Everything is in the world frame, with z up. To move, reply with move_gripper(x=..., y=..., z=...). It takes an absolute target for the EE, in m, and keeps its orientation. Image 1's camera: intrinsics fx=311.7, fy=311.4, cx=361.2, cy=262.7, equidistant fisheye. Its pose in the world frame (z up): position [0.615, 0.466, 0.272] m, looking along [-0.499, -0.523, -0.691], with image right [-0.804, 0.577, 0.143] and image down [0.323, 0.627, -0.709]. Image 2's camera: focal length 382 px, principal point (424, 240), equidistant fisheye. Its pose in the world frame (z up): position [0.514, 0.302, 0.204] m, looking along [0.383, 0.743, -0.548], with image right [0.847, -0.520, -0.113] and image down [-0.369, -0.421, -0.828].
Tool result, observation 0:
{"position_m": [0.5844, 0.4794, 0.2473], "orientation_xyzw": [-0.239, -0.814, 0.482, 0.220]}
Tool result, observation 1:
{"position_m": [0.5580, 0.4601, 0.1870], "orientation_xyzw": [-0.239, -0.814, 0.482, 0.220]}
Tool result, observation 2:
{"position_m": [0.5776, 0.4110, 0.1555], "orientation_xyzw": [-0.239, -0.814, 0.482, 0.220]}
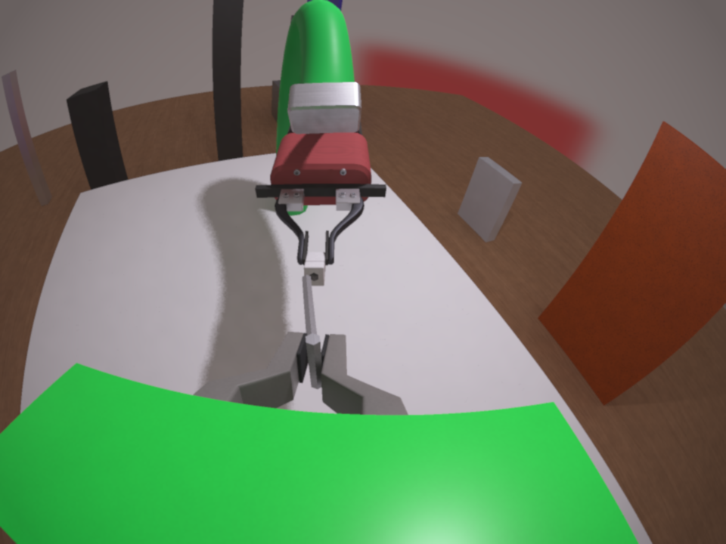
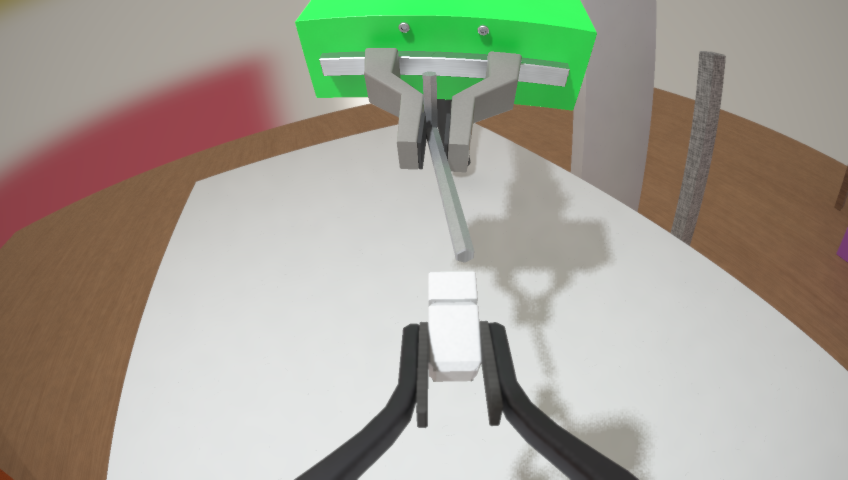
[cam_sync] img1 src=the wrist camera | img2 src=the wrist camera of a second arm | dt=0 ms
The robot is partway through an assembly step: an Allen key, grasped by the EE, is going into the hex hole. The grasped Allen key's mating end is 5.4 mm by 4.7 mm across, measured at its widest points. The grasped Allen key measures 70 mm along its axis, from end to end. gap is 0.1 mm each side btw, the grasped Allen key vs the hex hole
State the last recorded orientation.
[-0.239, -0.814, 0.482, 0.220]

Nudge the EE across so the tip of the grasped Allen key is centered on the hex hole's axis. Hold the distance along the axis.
move_gripper(x=0.5748, y=0.4138, z=0.1535)
